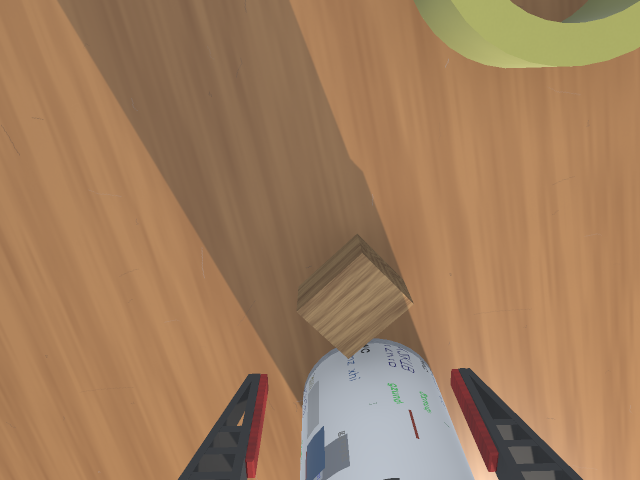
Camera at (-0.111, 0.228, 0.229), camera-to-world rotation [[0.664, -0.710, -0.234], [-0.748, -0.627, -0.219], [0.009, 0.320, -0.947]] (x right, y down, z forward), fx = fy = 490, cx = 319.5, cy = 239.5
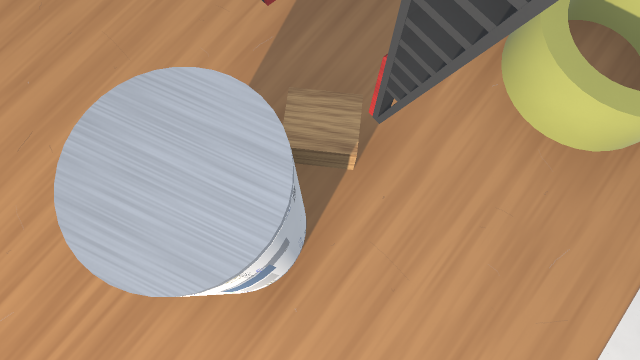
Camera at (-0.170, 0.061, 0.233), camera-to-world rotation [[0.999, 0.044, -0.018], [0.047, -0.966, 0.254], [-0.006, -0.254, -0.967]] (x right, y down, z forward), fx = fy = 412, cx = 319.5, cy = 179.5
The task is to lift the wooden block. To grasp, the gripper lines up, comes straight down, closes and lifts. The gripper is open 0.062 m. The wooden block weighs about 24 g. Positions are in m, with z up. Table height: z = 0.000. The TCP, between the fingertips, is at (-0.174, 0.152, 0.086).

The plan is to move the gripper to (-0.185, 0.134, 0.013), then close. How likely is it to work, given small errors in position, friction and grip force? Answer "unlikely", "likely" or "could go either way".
unlikely

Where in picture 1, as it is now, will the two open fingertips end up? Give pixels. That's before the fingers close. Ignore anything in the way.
(295, 327) and (420, 324)

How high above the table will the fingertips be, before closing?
0.013 m
